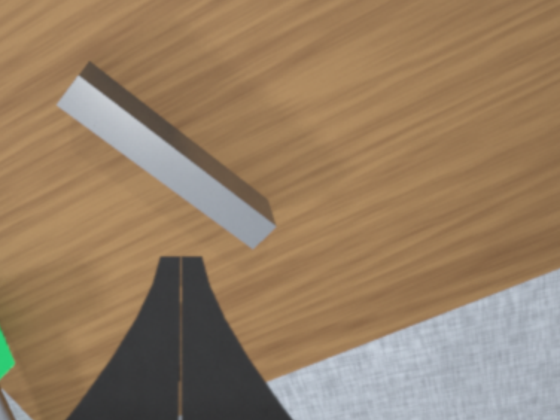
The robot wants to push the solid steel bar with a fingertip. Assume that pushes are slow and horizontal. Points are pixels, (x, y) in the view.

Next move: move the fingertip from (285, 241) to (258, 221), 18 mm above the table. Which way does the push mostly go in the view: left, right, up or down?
left

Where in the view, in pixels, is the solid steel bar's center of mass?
(173, 157)

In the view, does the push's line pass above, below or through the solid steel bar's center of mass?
Through it

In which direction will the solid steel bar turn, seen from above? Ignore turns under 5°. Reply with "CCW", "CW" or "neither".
neither
